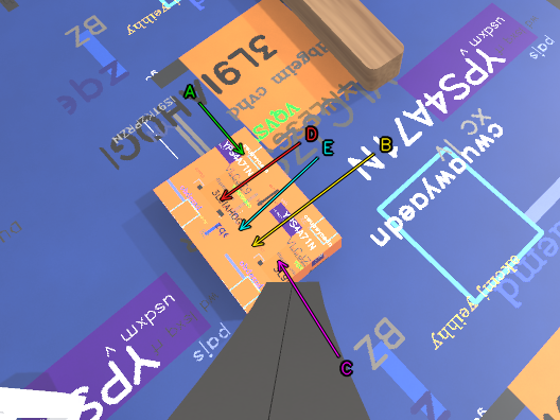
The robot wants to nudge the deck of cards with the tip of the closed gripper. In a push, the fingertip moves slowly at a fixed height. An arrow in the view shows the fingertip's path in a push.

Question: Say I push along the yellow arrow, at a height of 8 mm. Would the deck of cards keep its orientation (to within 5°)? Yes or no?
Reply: No
